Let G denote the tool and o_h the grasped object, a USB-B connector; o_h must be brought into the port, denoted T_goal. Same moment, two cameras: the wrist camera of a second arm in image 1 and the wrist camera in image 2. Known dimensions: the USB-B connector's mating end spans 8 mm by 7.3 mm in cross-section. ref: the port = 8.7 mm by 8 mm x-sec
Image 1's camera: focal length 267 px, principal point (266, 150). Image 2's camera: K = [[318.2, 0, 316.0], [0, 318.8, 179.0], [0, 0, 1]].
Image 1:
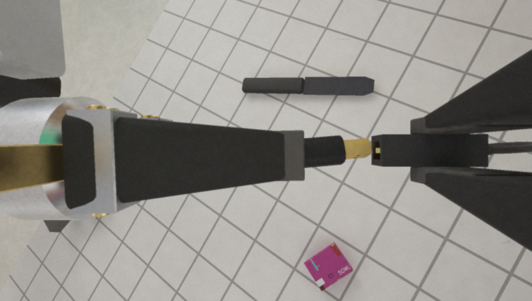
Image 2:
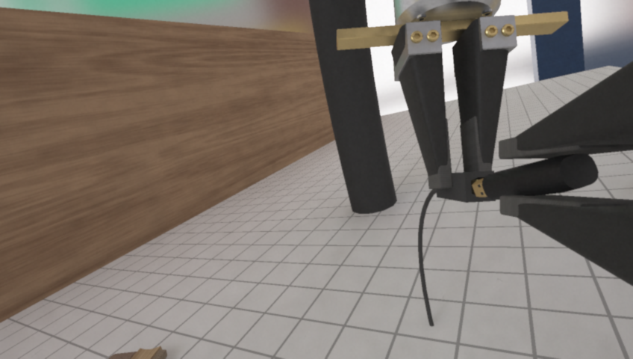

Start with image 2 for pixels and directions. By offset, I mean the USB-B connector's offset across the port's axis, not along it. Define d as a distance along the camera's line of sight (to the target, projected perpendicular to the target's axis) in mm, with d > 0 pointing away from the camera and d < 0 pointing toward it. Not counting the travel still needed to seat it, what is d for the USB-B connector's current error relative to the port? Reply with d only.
-1.2
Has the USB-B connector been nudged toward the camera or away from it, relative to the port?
Toward it
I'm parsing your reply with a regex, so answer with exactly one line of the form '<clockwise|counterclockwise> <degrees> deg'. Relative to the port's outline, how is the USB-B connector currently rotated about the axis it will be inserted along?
counterclockwise 15 deg
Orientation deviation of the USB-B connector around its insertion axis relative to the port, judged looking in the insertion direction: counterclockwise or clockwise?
counterclockwise
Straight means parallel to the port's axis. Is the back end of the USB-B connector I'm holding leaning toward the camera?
No.
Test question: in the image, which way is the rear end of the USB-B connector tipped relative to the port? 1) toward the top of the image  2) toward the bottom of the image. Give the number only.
1
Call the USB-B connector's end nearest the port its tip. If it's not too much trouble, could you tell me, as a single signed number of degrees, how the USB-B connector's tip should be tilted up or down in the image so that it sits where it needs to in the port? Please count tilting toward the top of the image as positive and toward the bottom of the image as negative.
+8°
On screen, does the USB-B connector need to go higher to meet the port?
Yes
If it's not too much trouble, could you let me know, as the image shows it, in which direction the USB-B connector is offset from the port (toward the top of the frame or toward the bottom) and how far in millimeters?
Toward the bottom of the frame, 0.8 mm
